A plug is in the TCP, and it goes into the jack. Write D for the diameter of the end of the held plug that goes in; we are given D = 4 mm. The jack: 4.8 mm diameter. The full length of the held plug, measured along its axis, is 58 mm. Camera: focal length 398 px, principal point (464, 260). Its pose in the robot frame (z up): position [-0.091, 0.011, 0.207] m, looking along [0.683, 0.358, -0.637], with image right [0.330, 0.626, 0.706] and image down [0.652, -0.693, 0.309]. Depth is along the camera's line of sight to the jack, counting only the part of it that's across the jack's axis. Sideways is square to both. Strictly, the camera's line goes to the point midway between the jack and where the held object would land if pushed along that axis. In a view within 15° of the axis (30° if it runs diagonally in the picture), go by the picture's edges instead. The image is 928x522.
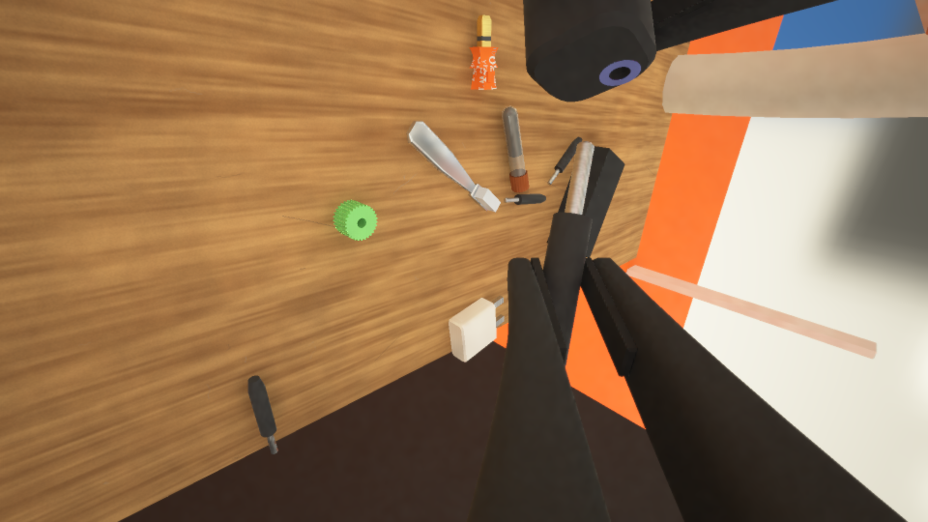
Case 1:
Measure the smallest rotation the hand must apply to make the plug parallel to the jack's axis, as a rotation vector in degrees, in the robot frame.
[-12, -7, 2]
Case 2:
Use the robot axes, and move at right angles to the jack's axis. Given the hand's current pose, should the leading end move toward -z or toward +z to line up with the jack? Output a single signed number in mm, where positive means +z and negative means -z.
8
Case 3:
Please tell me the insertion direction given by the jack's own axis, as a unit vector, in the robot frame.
[-0.51, 0.74, -0.44]
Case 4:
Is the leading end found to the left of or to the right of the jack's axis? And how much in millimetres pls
left, 9 mm
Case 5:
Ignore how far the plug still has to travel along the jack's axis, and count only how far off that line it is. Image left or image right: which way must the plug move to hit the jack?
Image right
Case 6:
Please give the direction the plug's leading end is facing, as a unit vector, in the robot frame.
[-0.52, 0.83, -0.21]
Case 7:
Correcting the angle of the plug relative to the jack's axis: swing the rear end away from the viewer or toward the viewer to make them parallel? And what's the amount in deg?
toward, 2°
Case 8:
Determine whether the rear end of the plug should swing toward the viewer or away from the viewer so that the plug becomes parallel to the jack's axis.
toward
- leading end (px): (586, 143)
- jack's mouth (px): (619, 73)
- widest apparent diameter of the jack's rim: 22 px
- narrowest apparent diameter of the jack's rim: 12 px
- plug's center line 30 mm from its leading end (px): (563, 268)
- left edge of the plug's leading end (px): (580, 143)
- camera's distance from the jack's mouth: 11.0 cm
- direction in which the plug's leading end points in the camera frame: [0.20, -0.98, 0.07]
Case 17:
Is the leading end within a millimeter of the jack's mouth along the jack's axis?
no
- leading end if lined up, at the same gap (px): (625, 136)
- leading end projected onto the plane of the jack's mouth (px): (581, 82)
